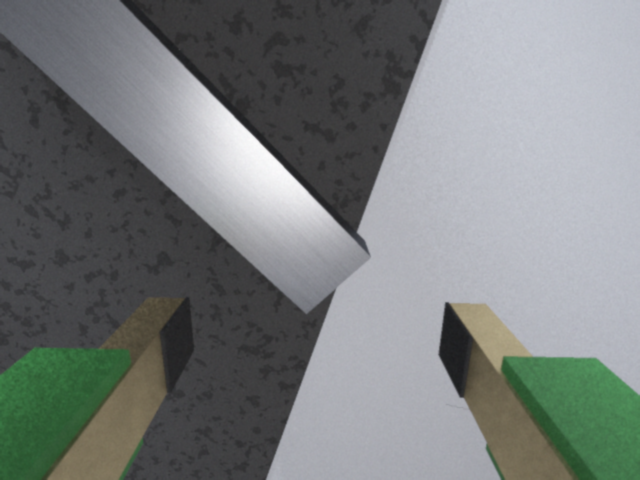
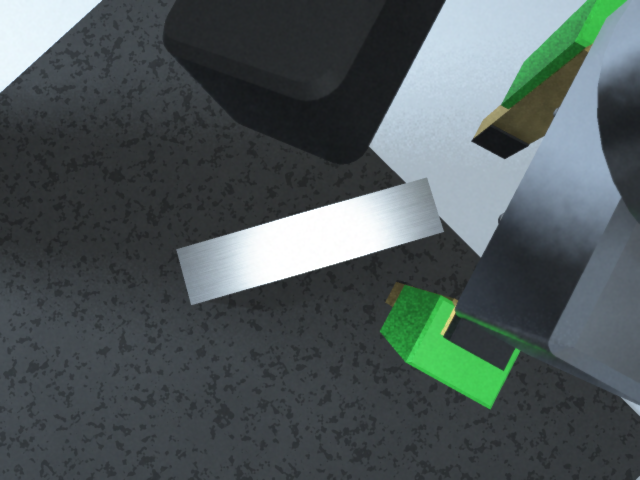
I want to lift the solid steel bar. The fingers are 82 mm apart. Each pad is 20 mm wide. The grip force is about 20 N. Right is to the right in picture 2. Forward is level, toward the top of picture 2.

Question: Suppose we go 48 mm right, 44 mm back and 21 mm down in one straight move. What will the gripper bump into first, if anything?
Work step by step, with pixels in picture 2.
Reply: Path of the gripper's tip: (451, 219) to (524, 299)
Height above the table: 35 mm to 14 mm
Nothing is in the way.
Answer: Nothing
